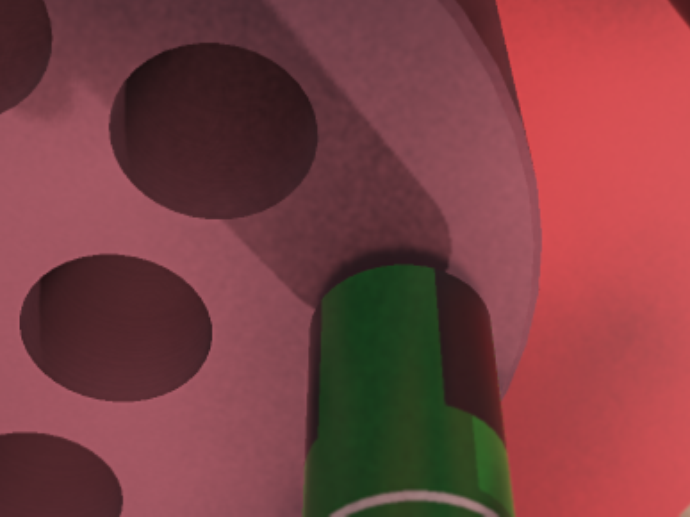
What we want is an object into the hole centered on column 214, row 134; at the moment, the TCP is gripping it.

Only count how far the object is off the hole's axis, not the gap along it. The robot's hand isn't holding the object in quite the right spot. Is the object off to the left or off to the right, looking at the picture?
It's off to the right.
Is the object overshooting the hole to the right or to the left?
right
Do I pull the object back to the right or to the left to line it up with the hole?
left
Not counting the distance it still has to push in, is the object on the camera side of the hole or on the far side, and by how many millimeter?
On the far side, 18 mm.
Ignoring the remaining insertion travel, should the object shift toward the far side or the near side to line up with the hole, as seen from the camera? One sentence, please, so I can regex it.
It should shift toward the near side.
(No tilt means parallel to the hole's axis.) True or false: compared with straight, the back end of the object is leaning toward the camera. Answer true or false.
false
